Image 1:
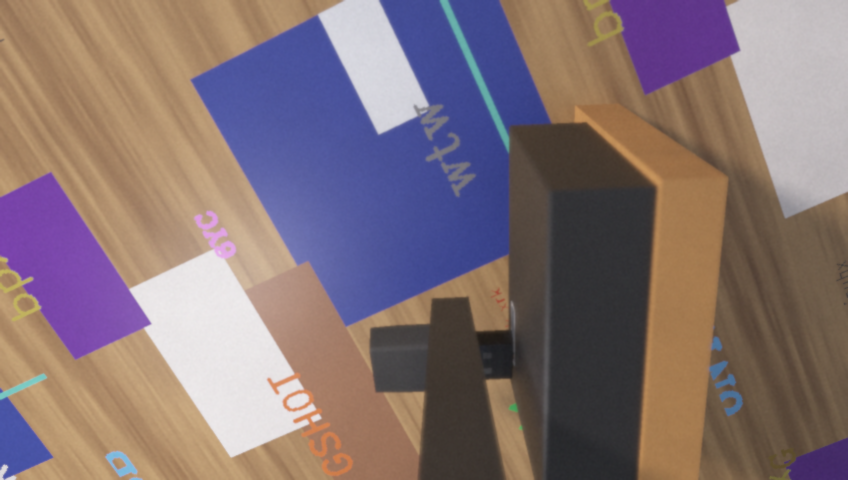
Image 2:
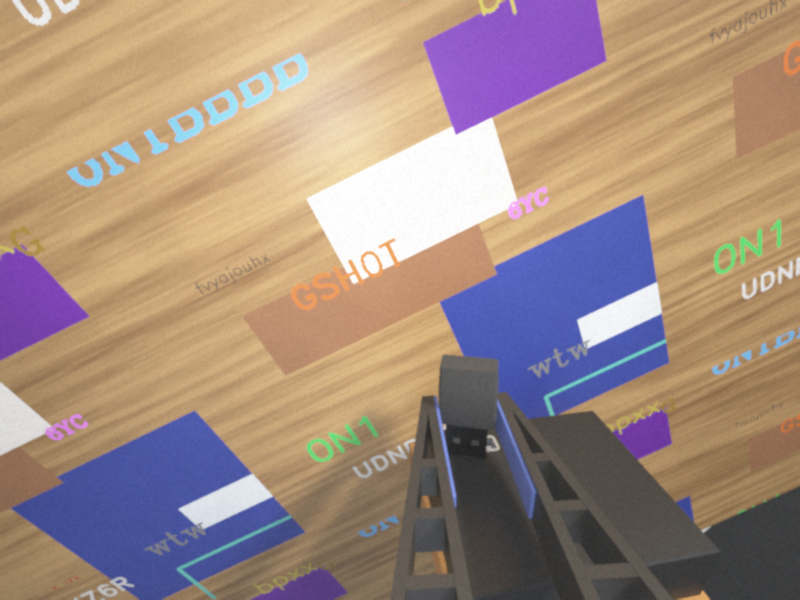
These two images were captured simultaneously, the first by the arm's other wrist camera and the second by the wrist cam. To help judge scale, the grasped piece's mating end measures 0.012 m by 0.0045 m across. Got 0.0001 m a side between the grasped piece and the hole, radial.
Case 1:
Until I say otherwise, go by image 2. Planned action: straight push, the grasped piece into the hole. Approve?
Not yet. Roll the grasped piece 22° counterclockwise, as seen from its back end. Move the grasped piece 2.8 mm right and 3.7 mm farther from the camera. Then slide it straight in.
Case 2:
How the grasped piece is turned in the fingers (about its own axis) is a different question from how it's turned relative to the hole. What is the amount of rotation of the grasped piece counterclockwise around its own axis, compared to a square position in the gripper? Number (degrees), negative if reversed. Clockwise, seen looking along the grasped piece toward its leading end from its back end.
-15
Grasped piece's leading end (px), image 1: (512, 354)
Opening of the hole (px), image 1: (513, 333)
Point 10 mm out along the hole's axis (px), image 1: (468, 335)
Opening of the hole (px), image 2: (475, 445)
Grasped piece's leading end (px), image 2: (465, 451)
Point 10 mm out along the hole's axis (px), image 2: (477, 419)
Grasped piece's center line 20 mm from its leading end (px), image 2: (468, 396)
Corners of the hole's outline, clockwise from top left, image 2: (454, 442), (491, 437), (497, 448), (458, 453)
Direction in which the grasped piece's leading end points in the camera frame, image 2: [0.03, 0.92, 0.40]
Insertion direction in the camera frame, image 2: [0.01, 0.91, 0.41]
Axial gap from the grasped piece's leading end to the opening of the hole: 0.5 mm
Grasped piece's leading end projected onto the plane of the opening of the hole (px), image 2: (465, 452)
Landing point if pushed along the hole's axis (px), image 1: (514, 354)
